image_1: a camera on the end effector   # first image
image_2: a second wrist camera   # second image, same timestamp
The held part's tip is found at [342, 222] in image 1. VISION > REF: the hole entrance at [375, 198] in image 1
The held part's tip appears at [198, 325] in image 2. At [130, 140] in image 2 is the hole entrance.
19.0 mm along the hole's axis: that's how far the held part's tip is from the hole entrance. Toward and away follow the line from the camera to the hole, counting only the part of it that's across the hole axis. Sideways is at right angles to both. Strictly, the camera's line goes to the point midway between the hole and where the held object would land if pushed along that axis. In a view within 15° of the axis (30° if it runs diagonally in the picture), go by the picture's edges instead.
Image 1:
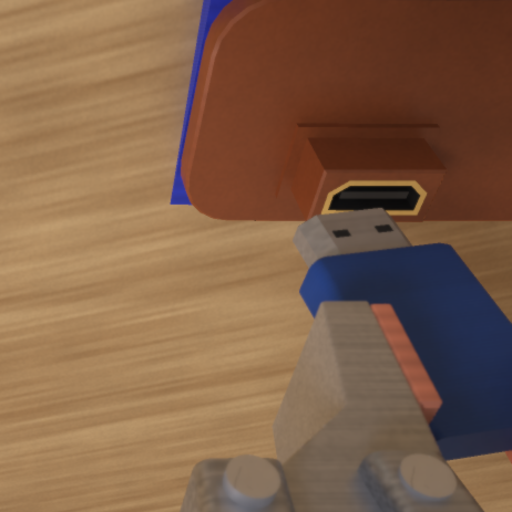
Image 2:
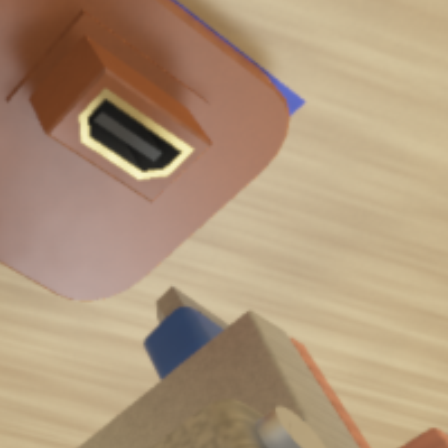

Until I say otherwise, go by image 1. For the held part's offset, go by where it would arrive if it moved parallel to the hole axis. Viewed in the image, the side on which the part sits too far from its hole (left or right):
Left

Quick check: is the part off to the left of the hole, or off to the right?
It's off to the left.

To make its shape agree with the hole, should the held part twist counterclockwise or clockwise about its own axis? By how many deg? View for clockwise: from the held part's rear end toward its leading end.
0°

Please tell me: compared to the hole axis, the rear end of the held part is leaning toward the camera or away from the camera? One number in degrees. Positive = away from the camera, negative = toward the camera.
10

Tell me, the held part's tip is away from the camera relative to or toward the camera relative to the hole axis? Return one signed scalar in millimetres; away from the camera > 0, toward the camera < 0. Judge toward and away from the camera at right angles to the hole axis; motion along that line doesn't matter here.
-16

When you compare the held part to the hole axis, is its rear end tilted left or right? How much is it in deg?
Right, 4°

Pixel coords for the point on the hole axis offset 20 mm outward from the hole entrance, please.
[422, 277]

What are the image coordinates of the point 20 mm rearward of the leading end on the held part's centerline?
[414, 329]

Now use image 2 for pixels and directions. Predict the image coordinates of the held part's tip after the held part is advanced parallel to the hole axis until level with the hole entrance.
[151, 239]

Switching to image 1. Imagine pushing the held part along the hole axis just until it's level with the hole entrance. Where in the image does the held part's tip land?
[304, 149]
